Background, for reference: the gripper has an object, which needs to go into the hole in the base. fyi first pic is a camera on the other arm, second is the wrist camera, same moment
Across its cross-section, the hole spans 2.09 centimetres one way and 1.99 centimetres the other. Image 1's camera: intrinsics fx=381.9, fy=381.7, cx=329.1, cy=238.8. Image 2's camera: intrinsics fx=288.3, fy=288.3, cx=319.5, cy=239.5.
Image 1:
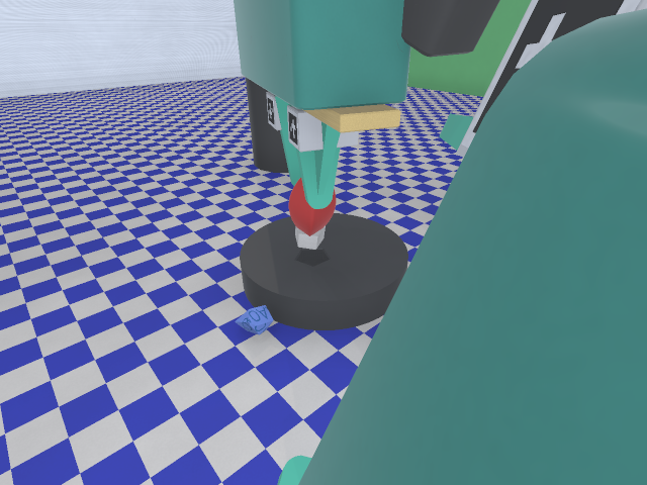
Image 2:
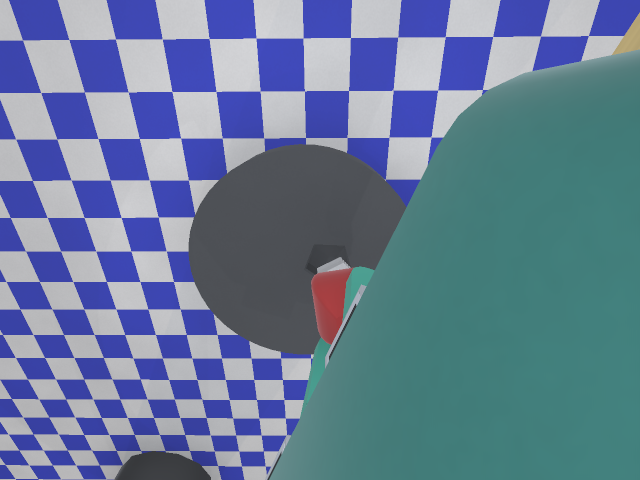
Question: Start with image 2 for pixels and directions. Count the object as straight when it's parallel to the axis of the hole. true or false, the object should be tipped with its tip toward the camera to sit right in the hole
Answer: true
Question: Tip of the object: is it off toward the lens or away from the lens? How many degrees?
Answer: Away from the lens, 13°
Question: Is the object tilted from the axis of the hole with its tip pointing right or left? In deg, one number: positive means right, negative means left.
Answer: -5
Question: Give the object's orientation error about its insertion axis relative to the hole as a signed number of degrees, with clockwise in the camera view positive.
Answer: -28°
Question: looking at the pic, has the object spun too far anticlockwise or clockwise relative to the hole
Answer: anticlockwise
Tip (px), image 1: [308, 240]
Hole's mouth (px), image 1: [312, 256]
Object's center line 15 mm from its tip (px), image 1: [310, 221]
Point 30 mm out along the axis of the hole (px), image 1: [311, 213]
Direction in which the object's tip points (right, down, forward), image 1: [-0.11, 0.74, 0.67]
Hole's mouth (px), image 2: [328, 263]
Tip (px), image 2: [336, 277]
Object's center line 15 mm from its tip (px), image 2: [340, 289]
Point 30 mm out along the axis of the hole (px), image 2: [329, 301]
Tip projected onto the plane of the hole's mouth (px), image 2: [334, 263]
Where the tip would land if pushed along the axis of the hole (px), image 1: [309, 257]
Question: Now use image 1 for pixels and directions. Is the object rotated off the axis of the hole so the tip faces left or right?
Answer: Left
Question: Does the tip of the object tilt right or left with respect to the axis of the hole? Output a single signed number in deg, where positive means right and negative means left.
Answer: -6
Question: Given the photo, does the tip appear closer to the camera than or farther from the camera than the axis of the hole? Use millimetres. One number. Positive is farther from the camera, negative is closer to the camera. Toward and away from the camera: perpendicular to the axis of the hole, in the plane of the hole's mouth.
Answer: -2
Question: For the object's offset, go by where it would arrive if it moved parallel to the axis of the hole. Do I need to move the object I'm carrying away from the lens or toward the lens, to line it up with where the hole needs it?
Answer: I need to move it away from the lens.
